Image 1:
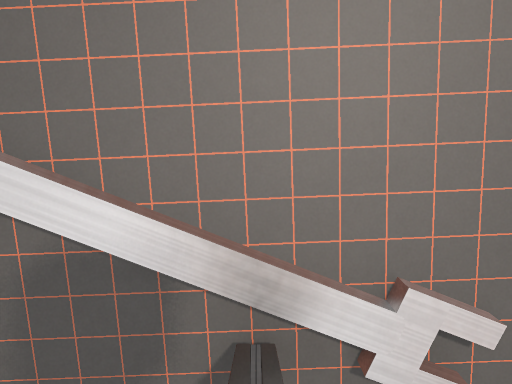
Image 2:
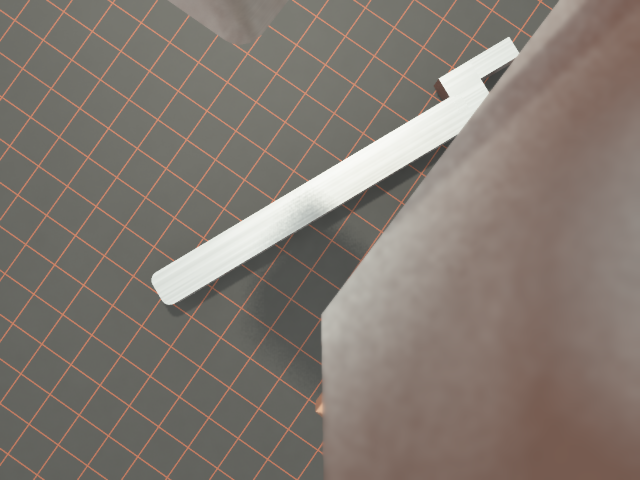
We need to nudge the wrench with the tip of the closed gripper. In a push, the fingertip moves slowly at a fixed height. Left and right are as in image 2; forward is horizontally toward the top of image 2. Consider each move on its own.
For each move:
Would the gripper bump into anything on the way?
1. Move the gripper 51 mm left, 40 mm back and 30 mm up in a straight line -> No.
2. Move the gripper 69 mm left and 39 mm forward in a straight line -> Yes.
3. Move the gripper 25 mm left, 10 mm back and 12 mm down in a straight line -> Yes.
